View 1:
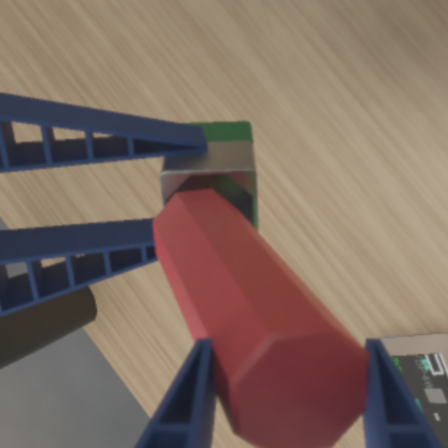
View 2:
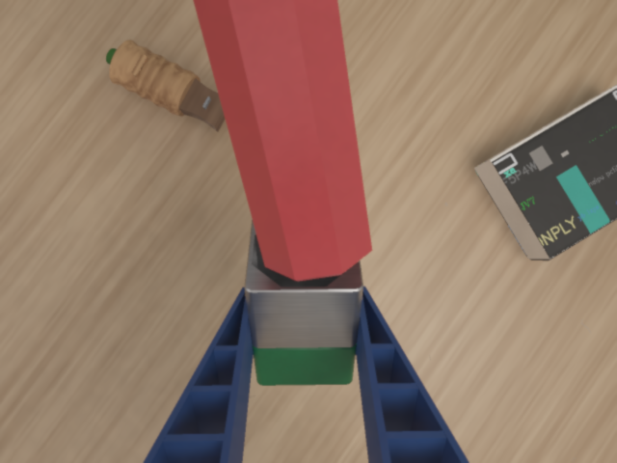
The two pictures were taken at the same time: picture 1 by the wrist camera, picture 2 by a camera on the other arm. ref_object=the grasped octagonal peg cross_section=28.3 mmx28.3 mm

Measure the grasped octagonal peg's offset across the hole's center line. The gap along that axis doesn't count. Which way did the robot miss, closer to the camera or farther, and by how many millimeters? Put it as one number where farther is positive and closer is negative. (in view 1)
+4.6 mm
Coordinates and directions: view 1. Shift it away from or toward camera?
Toward
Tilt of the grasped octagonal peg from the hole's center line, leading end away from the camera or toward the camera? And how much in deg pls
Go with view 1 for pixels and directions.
12° away
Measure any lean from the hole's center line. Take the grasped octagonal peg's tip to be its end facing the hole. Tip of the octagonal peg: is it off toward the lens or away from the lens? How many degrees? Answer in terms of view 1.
Away from the lens, 12°
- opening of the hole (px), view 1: (211, 214)
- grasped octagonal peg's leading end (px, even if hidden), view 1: (196, 231)
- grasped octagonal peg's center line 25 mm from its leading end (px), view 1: (212, 255)
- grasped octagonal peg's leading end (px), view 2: (318, 250)
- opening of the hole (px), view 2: (303, 249)
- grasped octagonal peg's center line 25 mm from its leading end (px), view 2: (301, 165)
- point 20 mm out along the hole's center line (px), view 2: (303, 192)
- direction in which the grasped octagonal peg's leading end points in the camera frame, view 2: [0.18, 0.86, 0.48]
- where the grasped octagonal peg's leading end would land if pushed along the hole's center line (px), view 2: (318, 260)
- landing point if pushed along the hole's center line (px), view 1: (197, 225)
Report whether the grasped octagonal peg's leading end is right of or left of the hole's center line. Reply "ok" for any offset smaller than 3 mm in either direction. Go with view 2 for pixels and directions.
right
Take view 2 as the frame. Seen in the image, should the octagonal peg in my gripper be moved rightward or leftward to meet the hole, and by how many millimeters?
Leftward, 4.2 mm
